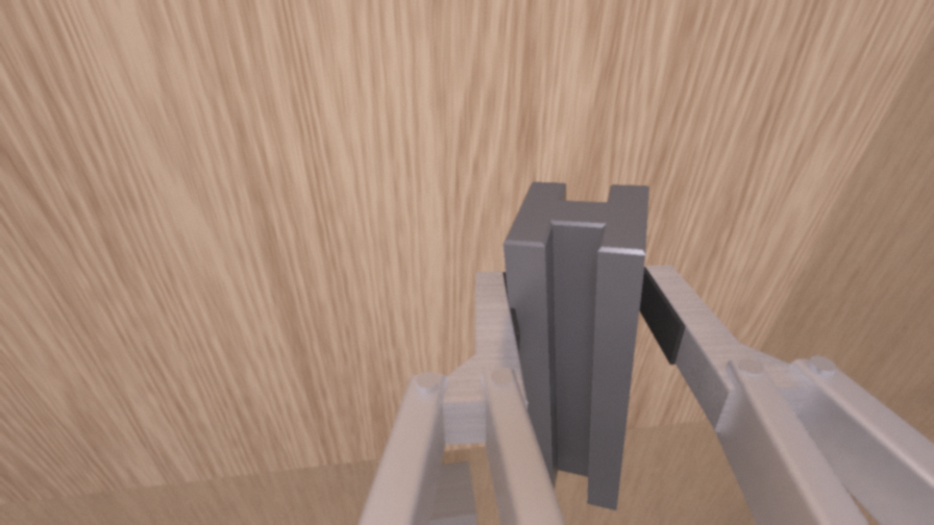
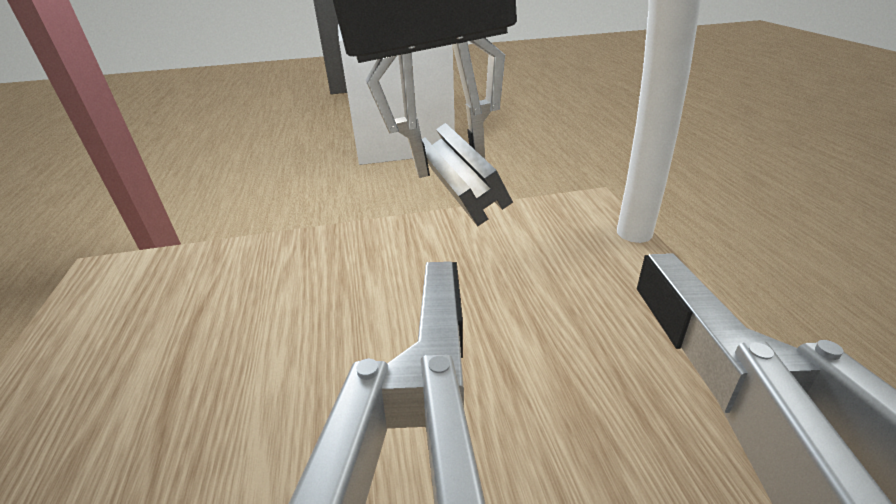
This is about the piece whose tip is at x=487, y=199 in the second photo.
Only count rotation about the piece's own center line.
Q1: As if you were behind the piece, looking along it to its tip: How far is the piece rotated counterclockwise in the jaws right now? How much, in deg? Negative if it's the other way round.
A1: -21
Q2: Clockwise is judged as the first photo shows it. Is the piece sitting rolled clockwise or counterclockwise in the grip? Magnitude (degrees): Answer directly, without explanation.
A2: Clockwise, 21 deg
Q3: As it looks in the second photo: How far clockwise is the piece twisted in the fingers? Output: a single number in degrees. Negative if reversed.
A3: -21
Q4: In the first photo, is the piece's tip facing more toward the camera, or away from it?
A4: Away
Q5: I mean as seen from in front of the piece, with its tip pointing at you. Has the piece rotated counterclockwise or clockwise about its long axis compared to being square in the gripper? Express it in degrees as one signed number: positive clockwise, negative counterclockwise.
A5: -21
